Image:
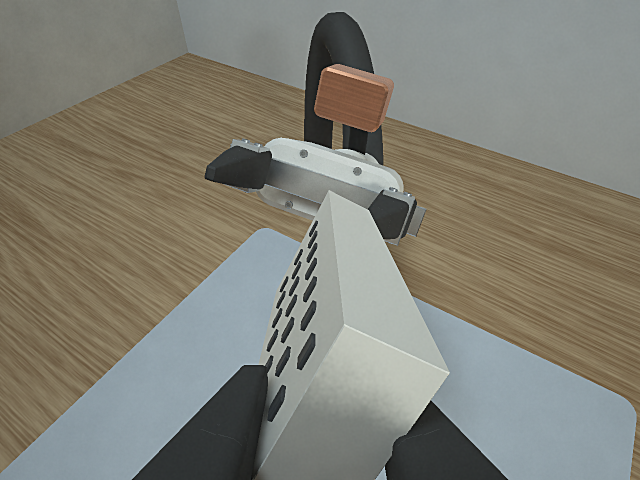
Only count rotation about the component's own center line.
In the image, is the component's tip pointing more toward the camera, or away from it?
away

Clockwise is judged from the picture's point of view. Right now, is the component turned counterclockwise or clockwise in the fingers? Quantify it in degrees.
clockwise, 27°

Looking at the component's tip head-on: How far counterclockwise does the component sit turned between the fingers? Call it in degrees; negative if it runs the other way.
27

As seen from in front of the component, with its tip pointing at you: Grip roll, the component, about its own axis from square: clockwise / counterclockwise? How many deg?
counterclockwise, 27°

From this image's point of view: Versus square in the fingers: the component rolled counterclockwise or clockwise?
clockwise
